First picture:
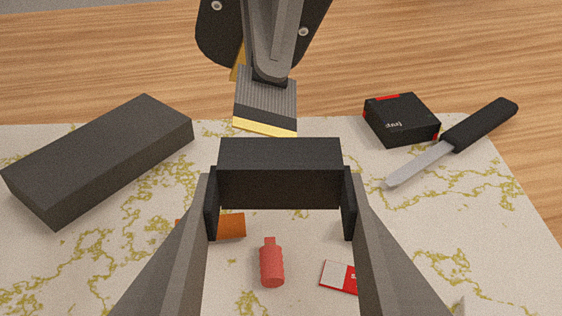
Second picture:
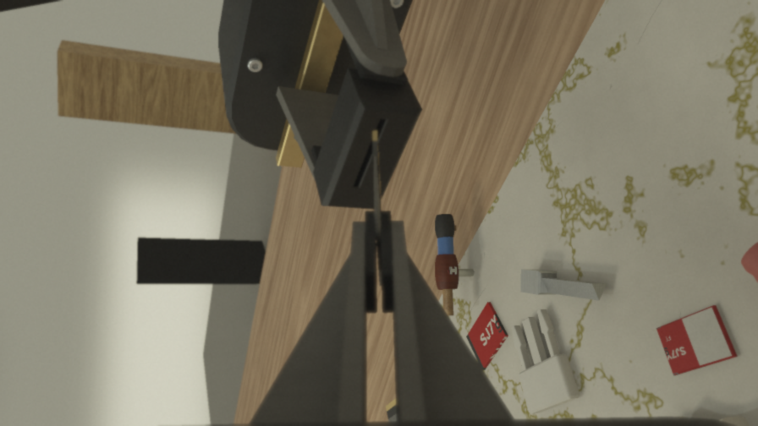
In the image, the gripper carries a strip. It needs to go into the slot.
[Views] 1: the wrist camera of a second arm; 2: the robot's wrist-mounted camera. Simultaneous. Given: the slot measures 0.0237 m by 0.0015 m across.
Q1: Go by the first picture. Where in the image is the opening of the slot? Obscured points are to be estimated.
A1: (271, 152)
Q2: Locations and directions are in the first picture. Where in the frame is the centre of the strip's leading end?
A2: (264, 134)
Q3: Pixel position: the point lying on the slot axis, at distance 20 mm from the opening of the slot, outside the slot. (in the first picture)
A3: (272, 115)
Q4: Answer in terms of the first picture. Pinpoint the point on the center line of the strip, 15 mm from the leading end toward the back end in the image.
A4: (266, 101)
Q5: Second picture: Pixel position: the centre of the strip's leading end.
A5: (377, 168)
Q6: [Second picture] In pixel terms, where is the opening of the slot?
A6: (369, 155)
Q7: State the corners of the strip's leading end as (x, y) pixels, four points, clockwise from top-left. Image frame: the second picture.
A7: (372, 130), (377, 130), (381, 201), (377, 201)
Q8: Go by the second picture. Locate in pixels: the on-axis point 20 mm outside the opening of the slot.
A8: (388, 207)
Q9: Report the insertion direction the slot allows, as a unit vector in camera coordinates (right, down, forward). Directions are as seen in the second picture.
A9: [-0.24, -0.72, 0.66]
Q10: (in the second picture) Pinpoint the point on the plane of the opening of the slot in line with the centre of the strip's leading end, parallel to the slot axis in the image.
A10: (369, 147)
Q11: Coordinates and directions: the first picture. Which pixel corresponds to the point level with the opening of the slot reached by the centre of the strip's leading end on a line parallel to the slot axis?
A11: (264, 150)
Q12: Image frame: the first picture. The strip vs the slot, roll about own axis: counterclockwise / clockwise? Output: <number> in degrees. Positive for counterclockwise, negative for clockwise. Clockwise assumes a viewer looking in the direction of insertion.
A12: 22
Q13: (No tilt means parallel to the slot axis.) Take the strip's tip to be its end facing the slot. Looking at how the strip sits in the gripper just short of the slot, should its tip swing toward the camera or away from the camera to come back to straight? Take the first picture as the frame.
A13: Its tip should swing 14° toward the camera.
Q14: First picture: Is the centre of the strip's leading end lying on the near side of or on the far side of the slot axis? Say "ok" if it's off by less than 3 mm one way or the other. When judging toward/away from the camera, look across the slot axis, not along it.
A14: ok
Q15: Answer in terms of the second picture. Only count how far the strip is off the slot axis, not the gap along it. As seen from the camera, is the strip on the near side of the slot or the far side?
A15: near
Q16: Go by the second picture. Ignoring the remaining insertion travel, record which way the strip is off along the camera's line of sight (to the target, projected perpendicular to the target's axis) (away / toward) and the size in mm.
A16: Toward, 2.4 mm
